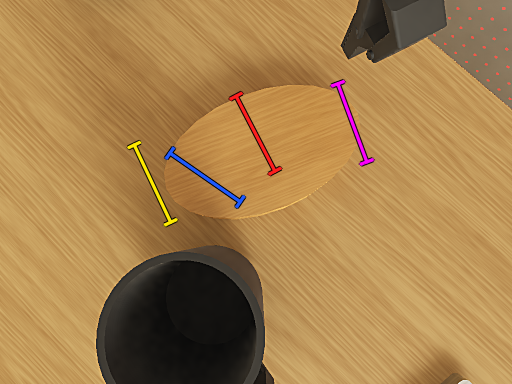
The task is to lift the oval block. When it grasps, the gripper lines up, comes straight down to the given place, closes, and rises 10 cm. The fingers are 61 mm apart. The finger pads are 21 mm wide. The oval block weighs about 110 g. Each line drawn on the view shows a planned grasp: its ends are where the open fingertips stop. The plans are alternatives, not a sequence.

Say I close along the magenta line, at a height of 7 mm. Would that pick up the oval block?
No.

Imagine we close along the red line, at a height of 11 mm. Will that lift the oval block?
No
